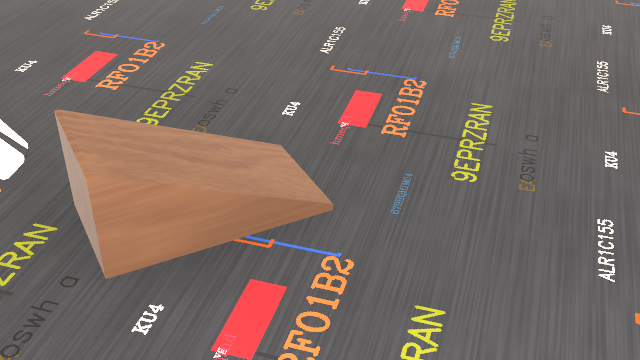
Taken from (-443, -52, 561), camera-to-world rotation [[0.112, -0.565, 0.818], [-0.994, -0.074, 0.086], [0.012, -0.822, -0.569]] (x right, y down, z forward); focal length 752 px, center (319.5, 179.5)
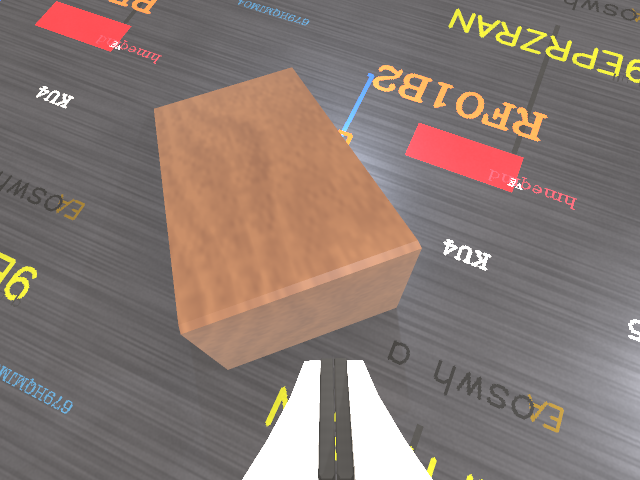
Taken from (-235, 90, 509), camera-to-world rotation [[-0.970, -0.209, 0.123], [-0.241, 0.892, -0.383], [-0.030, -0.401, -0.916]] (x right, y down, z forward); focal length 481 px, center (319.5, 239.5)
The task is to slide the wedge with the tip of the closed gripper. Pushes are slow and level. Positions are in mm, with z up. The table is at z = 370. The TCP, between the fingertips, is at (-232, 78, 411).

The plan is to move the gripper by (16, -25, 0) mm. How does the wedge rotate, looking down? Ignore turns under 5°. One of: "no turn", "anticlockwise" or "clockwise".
no turn
